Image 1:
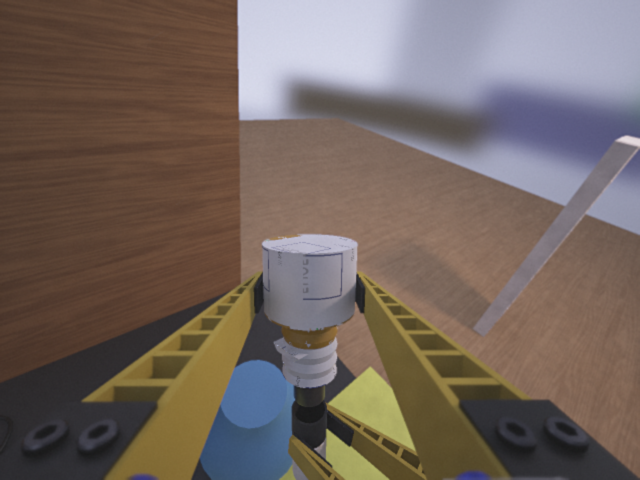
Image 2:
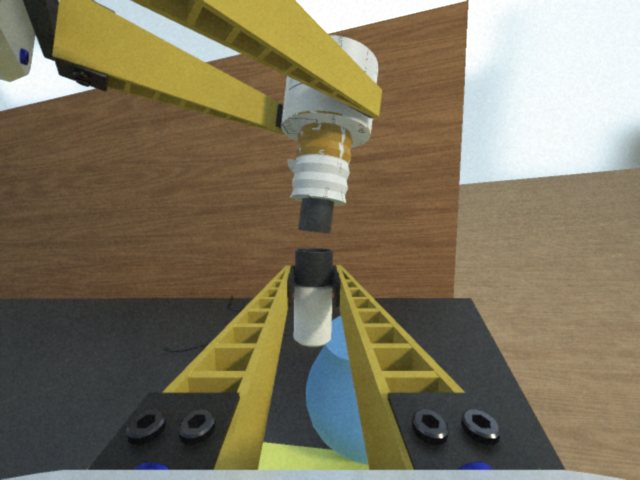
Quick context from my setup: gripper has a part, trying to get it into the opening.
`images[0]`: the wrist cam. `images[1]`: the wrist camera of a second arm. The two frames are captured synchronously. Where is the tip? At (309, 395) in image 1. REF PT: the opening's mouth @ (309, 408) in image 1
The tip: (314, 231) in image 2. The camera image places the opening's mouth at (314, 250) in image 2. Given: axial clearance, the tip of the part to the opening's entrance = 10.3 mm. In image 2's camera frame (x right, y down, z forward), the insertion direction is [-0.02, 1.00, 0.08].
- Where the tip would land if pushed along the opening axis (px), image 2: (314, 250)
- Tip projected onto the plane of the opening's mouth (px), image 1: (309, 408)
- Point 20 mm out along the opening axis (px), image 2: (314, 214)
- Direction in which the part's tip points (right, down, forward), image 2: [-0.11, 0.99, 0.00]
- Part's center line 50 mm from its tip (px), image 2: (324, 143)
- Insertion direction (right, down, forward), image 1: [-0.01, 0.95, 0.30]
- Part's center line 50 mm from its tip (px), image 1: (309, 316)
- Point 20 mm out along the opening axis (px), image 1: (309, 382)
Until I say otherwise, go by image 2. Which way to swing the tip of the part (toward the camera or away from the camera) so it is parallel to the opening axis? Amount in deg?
Away, 4°
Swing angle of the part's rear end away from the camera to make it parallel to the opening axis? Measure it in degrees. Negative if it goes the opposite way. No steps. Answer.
-4
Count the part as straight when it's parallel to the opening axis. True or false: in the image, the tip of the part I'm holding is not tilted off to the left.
False
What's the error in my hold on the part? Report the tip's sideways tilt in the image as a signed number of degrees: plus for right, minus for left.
-5°
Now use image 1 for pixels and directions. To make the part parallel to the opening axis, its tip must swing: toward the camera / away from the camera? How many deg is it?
Away, 7°
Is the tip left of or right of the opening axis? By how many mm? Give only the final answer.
0.0 mm
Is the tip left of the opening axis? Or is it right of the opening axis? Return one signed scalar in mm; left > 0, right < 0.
0.0
